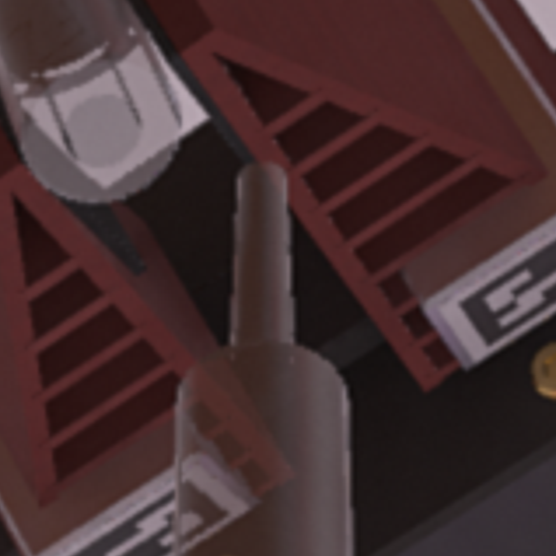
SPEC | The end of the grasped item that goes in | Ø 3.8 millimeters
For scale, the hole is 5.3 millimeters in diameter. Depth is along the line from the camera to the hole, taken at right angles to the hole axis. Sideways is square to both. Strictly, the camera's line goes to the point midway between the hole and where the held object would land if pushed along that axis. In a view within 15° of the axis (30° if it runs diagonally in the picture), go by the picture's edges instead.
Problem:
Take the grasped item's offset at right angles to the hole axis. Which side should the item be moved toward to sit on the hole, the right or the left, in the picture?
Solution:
left

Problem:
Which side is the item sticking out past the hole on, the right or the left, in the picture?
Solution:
right

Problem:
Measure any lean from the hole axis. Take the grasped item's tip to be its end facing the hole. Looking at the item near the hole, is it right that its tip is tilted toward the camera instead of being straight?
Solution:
Yes

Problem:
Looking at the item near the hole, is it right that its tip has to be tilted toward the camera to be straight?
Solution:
No

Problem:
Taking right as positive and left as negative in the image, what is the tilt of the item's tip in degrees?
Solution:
16°

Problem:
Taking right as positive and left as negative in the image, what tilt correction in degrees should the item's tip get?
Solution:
-16°
